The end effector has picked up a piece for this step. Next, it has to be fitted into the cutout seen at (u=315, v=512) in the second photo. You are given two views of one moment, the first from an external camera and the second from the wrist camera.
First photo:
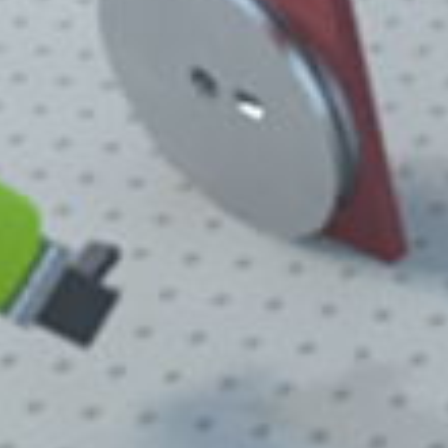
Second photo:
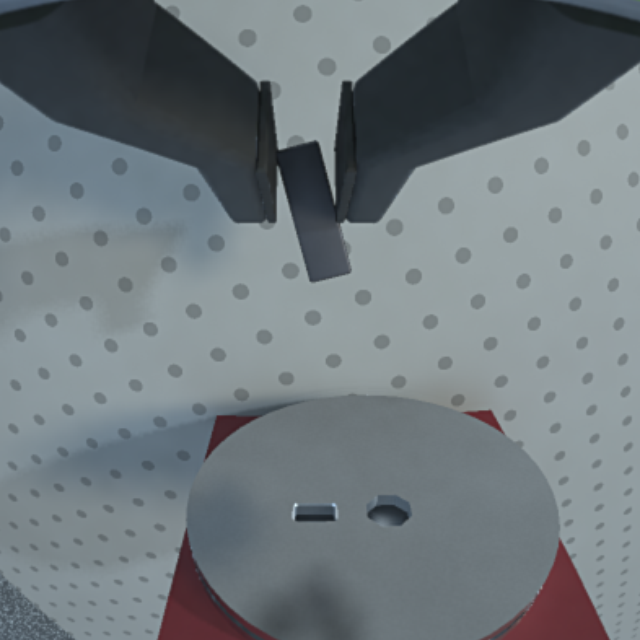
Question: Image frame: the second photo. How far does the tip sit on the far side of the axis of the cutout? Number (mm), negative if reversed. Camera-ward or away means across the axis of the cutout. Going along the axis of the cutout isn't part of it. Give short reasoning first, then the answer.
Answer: The second photo: tip at [330, 275], cutout at [315, 512]
The first photo: tip at [107, 247], cutout at [247, 102]
Let g be the gap along the axis, d the offset away from the second photo's camera, and s the offset to the right in the second photo
s ≈ 2.5 mm
In the second photo it looks 48.2 mm out along the axis: 0.68 g + 0.73 d - 0.01 s = 48.2
In the first photo it looks 11.0 mm across the axis (down is positive): 0.76 d - 0.65 s = 11.0
Solving: g = 53.1 mm, d = 16.6 mm
=> 16.6

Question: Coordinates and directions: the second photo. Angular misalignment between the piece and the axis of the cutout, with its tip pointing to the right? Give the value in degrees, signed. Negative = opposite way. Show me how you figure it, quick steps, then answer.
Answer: Tip at [330, 275]
20 mm back along its center line: [306, 184]
If it were straight, that would be at [332, 182]
The difference has a component of 25.5 px to the left
At about 4.94 px/mm, that's 25.5 / 4.94 = 5.2 mm
Its back end leans asin(5.2 / 20) = 15° that way, so its tip points to the right
=> 15

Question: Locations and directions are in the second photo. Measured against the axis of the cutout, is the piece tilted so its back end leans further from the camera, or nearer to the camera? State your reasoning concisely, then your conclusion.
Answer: If it were straight, the piece would be seen about 71° from end-on
It's seen about 74° from end-on
Its back end leans 74 - 71 = 3° further from the camera, so its tip points nearer to the camera
=> Further
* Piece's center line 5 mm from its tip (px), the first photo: [96, 260]
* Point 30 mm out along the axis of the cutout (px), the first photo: [164, 157]
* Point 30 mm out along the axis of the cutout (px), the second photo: [316, 411]
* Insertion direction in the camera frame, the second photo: [0.00, 0.95, 0.30]
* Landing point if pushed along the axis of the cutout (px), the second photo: [326, 466]
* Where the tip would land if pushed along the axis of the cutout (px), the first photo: [253, 146]
